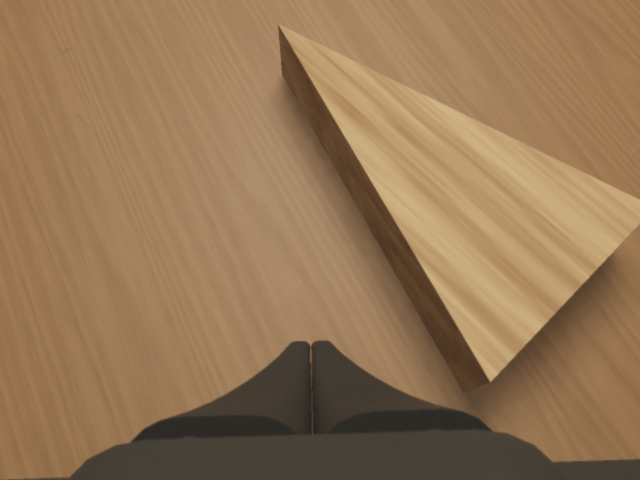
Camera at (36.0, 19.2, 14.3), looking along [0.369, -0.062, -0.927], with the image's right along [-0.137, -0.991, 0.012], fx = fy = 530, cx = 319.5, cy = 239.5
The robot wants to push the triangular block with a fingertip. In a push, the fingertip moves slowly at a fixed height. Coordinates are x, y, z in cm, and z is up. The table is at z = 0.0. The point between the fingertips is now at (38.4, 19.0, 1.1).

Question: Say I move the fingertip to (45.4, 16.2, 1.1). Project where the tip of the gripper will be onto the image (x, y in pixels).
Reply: (370, 103)

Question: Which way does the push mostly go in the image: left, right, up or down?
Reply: up

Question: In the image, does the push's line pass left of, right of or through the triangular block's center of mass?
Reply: Left of it

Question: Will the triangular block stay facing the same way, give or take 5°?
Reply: No.

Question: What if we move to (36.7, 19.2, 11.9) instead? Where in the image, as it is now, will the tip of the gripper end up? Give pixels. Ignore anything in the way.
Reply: (310, 298)

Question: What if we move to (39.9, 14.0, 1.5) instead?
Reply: (494, 260)
